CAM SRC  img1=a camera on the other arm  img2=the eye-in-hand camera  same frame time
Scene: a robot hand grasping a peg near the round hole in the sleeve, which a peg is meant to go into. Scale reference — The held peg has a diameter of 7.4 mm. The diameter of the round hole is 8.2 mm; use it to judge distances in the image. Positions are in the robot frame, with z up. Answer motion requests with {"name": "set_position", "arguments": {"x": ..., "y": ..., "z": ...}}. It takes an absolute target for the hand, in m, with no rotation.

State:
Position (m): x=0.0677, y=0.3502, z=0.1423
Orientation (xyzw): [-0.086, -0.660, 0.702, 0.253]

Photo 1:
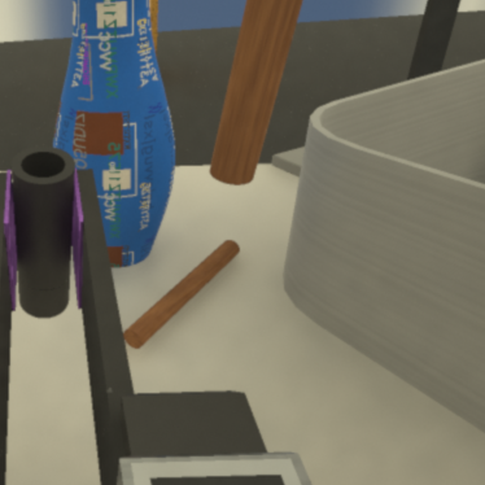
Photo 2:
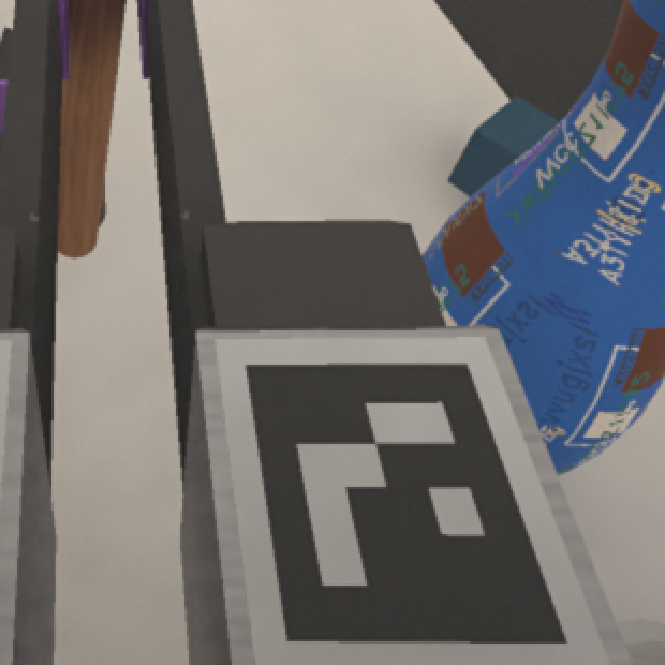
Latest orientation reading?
[-0.086, -0.660, 0.702, 0.253]
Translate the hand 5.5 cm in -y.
{"name": "set_position", "arguments": {"x": 0.0677, "y": 0.2952, "z": 0.1423}}
